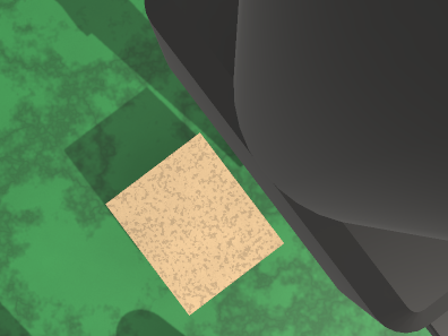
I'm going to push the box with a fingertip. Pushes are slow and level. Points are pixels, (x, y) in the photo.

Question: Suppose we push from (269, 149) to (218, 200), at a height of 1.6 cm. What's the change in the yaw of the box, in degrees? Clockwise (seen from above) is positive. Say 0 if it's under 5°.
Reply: 0
